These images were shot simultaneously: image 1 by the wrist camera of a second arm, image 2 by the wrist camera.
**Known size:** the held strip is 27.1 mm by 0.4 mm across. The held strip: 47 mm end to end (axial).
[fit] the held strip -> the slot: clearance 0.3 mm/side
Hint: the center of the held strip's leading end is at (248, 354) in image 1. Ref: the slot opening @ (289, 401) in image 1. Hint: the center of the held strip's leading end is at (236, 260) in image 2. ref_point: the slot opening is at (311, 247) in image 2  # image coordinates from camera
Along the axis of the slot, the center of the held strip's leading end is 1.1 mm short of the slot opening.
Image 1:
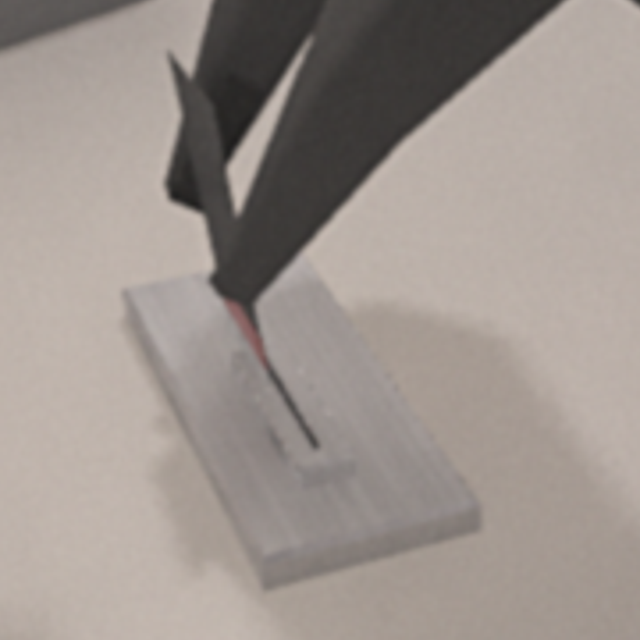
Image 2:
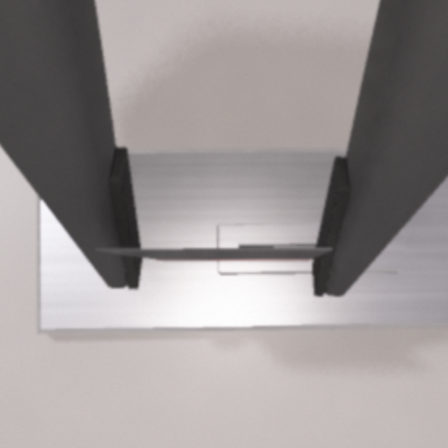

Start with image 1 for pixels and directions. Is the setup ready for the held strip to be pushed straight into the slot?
No. Tilt the held strip's back end 5 degrees right and 3 degrees toward the camera, pivoting on its tip. Move the held strip 6.0 mm right and 13.3 mm toward the camera. Then guide it straight in.
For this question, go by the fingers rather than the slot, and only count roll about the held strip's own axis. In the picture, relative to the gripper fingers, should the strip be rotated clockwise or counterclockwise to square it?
It should be rotated clockwise.
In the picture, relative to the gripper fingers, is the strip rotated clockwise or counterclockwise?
It's rotated counterclockwise.
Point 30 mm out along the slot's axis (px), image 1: (273, 234)
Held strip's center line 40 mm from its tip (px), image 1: (199, 122)
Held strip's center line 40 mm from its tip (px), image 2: (218, 251)
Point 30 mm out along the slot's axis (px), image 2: (339, 223)
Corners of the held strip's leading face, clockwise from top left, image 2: (169, 259), (304, 259), (304, 261), (169, 261)
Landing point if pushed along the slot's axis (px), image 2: (236, 260)
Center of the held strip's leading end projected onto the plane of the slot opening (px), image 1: (249, 359)
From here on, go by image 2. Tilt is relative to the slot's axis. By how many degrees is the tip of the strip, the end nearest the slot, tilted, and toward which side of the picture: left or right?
4° to the right
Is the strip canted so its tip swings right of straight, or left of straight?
Right
